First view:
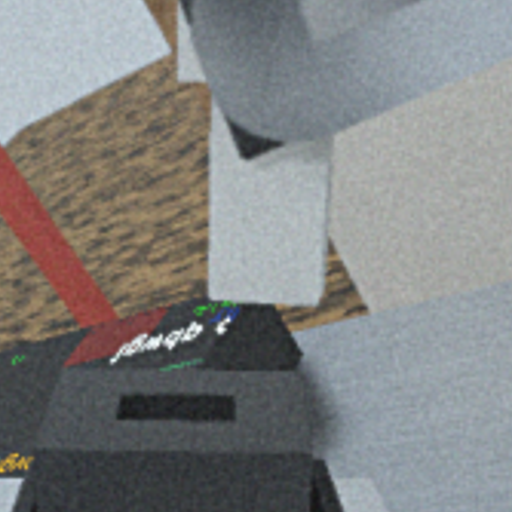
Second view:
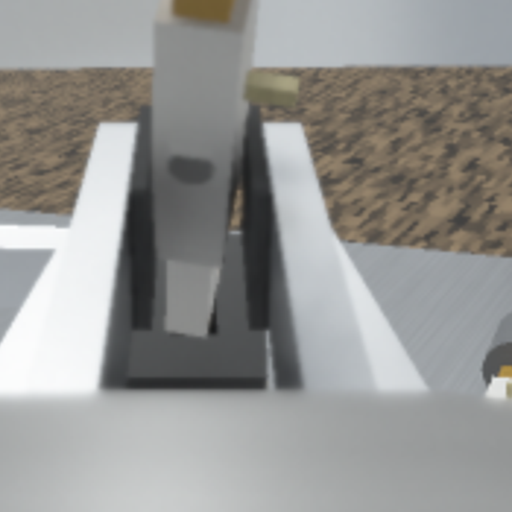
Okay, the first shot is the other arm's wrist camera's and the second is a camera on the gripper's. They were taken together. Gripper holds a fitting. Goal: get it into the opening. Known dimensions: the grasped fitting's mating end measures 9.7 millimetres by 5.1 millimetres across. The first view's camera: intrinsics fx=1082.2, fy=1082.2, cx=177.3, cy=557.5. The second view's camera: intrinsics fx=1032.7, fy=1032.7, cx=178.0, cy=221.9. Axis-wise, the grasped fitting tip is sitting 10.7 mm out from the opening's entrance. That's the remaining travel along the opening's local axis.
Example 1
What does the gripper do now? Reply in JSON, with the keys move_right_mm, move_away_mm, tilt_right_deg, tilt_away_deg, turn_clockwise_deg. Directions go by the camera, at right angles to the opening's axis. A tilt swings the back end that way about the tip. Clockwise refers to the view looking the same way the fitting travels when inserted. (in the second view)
{"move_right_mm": 0.1, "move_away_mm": 8.1, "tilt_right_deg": -2, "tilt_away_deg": 0, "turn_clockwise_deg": -10}
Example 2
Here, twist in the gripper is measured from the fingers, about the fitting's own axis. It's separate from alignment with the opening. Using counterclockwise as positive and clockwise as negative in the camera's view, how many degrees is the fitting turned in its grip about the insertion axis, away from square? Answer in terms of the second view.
-10°
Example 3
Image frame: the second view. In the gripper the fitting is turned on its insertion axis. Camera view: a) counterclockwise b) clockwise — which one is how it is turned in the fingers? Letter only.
b
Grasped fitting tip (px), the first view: (267,296)
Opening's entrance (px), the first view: (176,407)
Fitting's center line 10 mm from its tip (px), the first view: (271,178)
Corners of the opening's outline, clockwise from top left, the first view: (121,393), (235,394), (235,421), (115,419)
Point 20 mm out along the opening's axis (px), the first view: (175,188)
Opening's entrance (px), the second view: (193,301)
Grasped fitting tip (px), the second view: (192,304)
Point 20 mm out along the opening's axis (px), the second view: (192,207)
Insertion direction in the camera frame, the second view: [0.02, 0.64, 0.77]
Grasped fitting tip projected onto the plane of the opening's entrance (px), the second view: (193,350)
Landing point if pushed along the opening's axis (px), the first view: (263,408)
